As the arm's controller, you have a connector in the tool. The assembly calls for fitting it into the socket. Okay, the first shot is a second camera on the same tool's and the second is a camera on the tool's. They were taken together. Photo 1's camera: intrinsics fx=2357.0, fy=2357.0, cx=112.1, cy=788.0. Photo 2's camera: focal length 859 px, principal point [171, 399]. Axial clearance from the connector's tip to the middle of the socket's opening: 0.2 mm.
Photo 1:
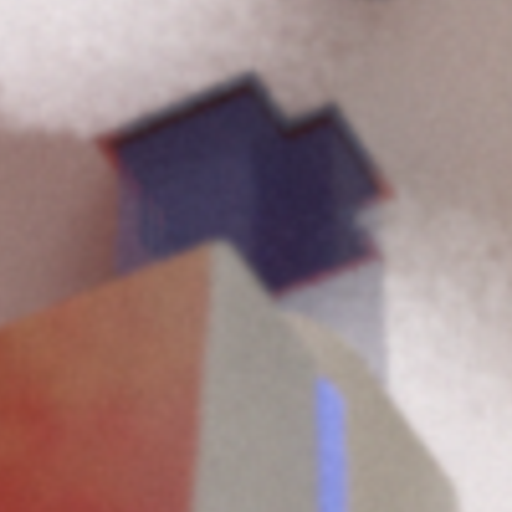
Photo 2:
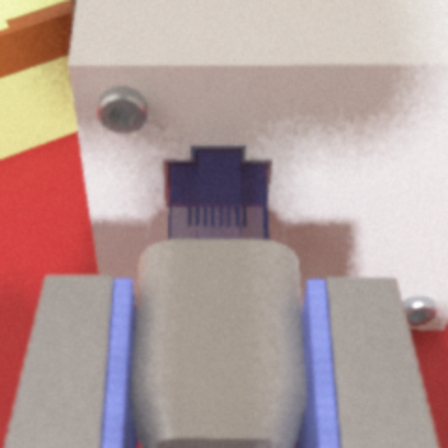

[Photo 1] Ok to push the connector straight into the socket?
Yes. It's lined up and straight, so guide it straight in.
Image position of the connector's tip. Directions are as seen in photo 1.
[246, 201]
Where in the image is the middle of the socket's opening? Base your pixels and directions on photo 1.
[241, 199]
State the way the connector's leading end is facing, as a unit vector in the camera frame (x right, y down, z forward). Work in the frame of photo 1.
[0.02, -0.86, 0.52]
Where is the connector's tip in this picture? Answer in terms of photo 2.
[217, 183]
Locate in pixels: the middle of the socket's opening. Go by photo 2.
[217, 183]
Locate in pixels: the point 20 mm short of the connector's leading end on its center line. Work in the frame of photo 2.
[217, 313]
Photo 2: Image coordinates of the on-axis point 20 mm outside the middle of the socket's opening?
[217, 313]
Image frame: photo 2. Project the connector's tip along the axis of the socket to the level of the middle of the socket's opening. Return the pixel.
[217, 182]
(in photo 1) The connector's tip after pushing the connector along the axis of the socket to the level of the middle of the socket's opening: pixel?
[246, 198]
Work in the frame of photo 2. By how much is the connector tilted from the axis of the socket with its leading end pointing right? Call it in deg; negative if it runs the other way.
0.1
